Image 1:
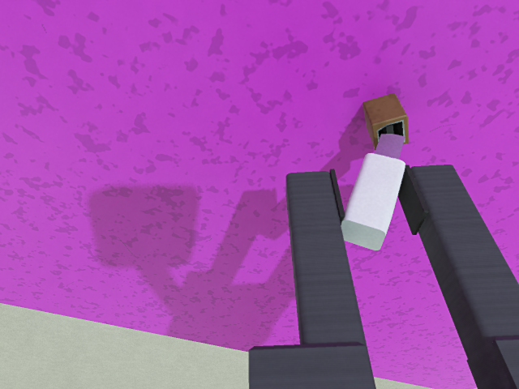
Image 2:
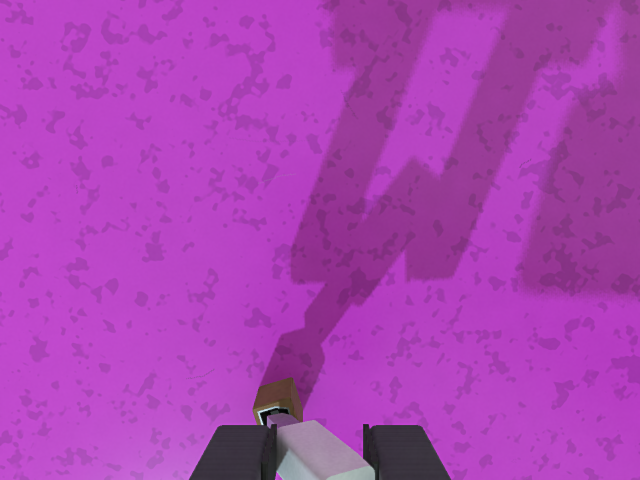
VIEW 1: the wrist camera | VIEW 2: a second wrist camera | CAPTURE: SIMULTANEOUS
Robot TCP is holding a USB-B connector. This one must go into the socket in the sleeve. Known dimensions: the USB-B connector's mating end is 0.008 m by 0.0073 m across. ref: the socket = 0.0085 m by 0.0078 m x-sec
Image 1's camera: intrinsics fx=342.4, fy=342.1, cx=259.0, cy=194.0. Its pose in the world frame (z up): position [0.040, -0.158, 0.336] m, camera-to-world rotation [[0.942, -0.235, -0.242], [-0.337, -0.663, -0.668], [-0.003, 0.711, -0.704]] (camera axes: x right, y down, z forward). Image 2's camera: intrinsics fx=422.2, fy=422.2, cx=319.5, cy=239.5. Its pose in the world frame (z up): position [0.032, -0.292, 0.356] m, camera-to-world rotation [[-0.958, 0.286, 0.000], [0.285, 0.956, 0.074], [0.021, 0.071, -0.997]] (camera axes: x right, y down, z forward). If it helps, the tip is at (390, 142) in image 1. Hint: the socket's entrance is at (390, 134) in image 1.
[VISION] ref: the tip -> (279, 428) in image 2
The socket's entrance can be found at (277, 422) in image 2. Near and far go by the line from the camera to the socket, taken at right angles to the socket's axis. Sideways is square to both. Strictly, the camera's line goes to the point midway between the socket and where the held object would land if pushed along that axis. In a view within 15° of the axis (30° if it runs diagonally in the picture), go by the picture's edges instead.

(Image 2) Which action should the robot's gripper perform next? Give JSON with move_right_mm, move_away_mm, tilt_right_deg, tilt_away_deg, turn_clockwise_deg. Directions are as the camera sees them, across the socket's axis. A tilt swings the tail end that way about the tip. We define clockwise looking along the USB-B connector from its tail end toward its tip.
{"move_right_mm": -0.9, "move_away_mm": 0.6, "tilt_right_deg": -23, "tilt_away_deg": 11, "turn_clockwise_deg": -17}
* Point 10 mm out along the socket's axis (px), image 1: (399, 153)
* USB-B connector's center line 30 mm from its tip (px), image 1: (368, 211)
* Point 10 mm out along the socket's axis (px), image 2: (274, 442)
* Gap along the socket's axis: 4 mm
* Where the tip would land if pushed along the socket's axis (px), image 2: (280, 421)
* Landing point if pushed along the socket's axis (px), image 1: (387, 135)
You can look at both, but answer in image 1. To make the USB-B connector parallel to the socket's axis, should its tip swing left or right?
Left
